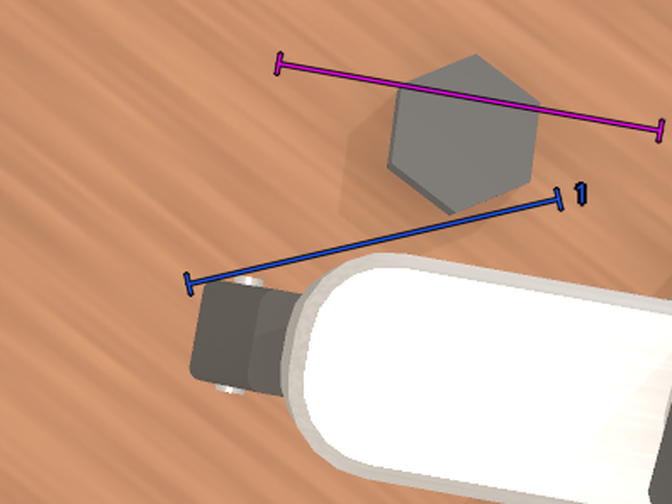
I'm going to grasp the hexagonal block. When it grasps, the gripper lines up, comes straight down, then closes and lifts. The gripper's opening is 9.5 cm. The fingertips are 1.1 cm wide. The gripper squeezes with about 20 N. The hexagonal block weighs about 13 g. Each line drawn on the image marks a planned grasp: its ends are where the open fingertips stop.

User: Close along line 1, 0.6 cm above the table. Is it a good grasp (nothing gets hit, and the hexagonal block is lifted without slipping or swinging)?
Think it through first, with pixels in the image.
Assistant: Open fingertips: (188, 284) and (558, 199)
Way in: clear.
The fingers overlap it by 0.8 cm from their tips.
They only catch its edge, so the first finger pushes it aside.
Answer: No
